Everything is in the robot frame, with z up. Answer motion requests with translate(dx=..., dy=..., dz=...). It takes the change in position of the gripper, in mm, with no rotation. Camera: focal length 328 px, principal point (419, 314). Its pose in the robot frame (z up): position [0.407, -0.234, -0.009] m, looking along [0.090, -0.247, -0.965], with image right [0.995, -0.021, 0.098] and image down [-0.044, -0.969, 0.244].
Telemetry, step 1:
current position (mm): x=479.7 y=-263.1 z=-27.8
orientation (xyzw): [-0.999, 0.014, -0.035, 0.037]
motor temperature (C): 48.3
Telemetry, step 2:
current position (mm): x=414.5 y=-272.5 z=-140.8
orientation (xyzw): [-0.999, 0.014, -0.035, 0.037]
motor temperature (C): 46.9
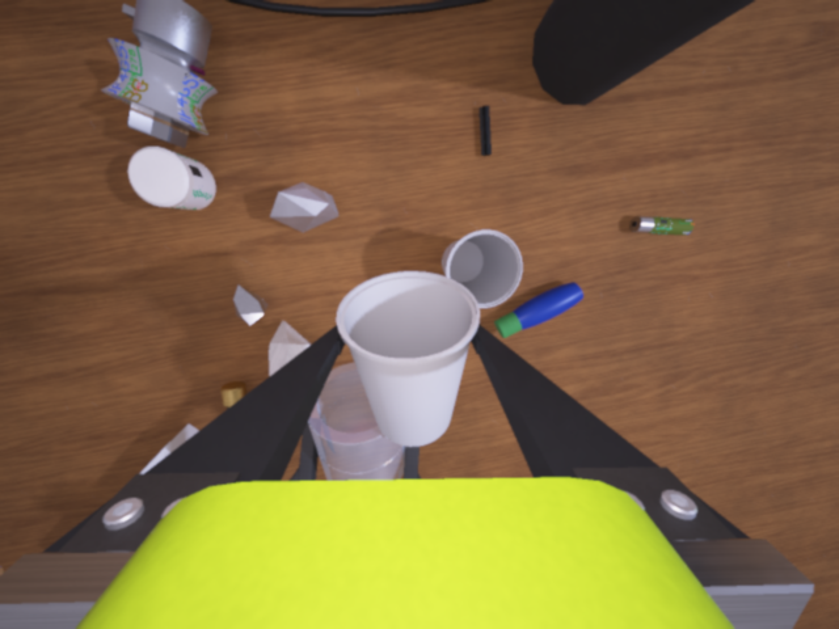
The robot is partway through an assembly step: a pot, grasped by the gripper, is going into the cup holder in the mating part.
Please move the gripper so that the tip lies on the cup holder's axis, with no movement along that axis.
translate(dx=-28.7, dy=4.7, dz=-10.5)

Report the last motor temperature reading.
46.9 C

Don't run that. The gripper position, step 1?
x=479.7 y=-263.1 z=-27.8
